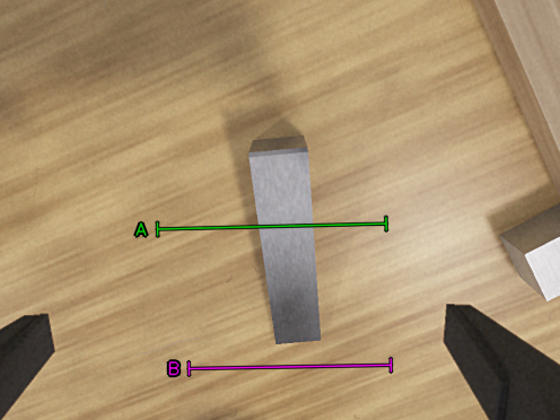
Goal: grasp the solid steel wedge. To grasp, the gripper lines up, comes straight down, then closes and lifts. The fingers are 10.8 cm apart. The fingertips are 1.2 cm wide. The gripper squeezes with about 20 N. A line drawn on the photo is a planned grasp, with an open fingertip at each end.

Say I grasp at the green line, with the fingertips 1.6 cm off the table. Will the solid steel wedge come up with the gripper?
Yes.
